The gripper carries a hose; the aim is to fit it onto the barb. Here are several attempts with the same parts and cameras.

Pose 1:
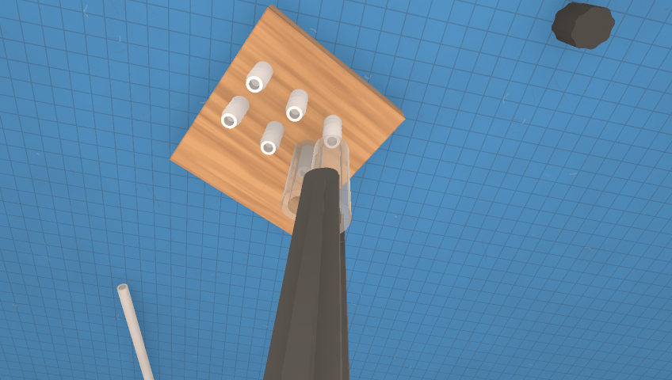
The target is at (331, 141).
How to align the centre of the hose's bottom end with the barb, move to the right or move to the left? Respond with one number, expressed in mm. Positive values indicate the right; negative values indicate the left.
0.0
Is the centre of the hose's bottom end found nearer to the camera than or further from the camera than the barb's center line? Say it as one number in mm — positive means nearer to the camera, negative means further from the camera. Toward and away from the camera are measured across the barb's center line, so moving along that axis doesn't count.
0.0
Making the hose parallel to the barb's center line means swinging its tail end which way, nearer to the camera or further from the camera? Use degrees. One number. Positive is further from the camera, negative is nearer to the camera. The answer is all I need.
0.0
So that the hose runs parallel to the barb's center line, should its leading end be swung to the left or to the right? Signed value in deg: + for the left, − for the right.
0.0
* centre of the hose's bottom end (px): (331, 150)

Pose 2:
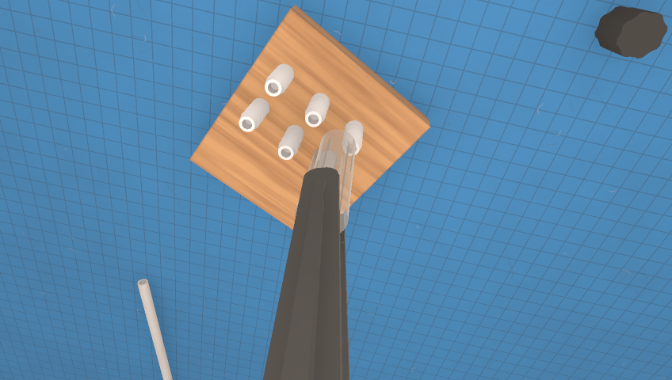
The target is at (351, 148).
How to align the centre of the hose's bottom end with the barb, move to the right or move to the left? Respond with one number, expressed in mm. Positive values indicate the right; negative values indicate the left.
5.6
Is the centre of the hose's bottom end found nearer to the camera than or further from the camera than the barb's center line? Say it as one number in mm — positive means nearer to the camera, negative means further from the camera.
1.8
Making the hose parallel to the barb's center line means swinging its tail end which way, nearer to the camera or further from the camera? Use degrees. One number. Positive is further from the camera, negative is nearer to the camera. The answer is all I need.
-3.3
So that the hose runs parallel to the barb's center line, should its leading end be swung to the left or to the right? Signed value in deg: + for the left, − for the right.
-0.9
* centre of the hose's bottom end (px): (338, 145)

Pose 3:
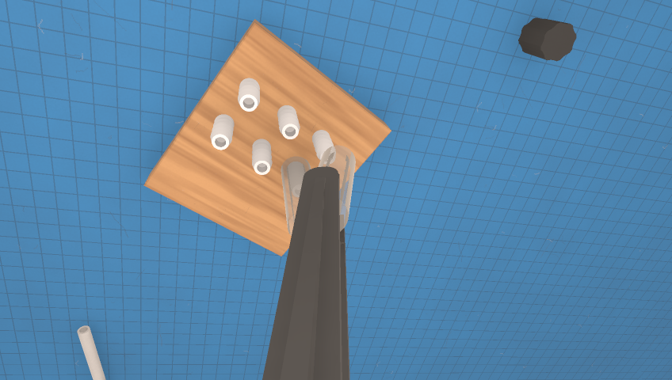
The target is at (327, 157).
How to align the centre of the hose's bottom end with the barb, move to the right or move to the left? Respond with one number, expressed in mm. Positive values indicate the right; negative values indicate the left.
-3.6
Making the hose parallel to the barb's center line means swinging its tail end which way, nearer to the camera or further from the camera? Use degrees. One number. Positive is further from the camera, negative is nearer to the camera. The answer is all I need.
10.4
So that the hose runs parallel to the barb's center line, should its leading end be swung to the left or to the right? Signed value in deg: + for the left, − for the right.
12.1
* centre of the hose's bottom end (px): (338, 161)

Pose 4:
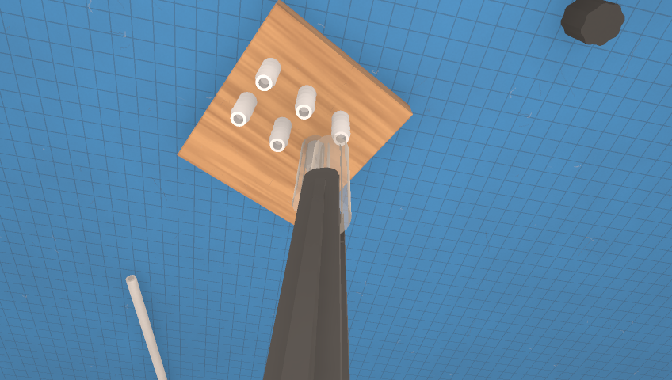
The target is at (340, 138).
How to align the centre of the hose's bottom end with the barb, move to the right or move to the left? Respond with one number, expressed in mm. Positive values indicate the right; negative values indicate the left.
4.0
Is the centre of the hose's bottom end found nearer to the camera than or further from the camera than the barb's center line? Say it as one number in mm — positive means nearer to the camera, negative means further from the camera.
-0.1
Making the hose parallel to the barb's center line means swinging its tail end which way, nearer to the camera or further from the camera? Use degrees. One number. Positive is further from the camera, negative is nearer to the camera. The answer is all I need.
2.8
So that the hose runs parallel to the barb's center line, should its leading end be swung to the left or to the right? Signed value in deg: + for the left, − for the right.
0.5
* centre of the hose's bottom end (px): (331, 150)

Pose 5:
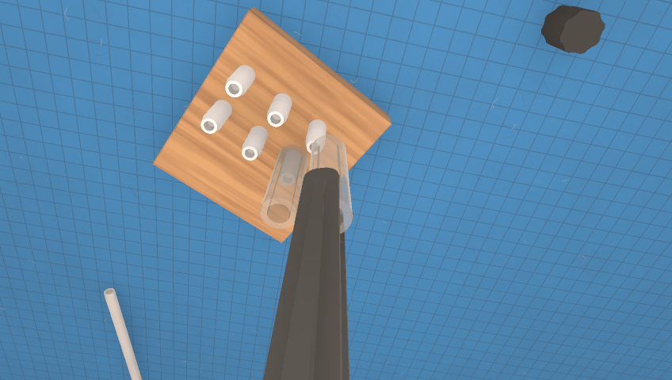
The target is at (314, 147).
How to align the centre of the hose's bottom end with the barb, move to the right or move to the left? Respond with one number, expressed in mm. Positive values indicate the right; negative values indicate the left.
-6.1
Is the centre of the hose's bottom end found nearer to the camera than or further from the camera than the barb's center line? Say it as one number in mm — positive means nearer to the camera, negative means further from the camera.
1.4
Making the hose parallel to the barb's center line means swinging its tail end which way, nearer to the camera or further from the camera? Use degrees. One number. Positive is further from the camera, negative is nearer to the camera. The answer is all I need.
0.4
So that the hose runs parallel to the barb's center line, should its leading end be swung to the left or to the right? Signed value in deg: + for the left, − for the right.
-2.4
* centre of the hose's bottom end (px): (328, 150)

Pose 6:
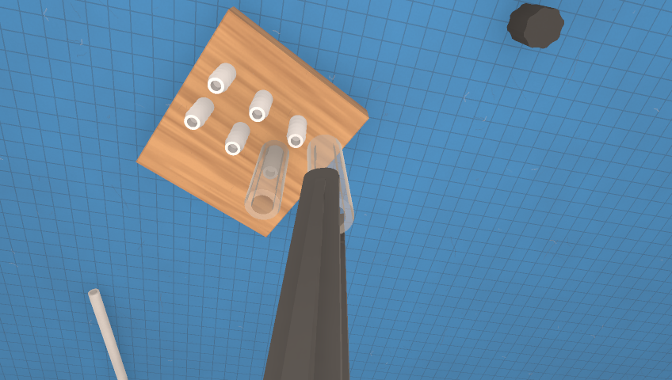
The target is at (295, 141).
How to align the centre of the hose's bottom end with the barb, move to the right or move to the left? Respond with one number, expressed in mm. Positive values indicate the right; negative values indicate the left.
-12.8
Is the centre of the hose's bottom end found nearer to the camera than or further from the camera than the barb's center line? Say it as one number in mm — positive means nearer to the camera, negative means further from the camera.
2.2
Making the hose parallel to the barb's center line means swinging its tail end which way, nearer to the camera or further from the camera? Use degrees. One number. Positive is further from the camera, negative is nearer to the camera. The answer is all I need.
0.0
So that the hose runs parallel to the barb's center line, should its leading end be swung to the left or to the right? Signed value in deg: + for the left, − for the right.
-2.1
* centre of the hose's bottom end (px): (324, 150)
